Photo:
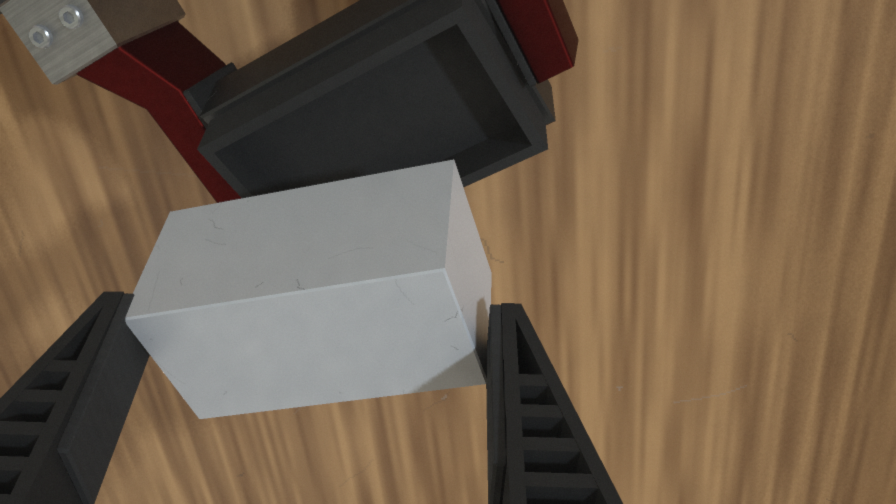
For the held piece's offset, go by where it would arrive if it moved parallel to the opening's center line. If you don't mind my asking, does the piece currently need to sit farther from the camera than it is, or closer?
closer
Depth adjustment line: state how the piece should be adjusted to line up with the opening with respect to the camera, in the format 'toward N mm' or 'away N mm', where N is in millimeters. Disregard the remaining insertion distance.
toward 10.0 mm
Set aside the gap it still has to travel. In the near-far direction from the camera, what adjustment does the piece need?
Move it nearer the camera.
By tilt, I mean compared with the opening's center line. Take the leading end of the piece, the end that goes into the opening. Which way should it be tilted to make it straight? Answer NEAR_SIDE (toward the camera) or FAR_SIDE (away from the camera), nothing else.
FAR_SIDE
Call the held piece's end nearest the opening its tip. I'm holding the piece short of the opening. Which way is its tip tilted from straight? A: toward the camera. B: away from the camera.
A
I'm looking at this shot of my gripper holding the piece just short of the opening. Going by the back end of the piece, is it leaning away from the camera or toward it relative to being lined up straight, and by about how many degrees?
Away from the camera, 3°
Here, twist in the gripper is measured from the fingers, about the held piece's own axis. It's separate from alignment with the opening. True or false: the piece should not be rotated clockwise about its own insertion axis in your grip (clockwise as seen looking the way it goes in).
False
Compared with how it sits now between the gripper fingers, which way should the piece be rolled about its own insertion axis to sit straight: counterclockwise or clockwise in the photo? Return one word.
clockwise
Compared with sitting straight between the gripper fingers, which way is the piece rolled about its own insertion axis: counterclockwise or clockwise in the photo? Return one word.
counterclockwise
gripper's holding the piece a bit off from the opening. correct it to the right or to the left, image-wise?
to the right
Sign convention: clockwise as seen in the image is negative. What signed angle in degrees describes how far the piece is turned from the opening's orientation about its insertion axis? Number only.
-15
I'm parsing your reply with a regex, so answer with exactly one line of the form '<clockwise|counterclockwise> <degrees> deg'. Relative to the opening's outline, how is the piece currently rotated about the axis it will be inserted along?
clockwise 15 deg
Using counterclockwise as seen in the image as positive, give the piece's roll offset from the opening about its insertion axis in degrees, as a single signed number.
-15
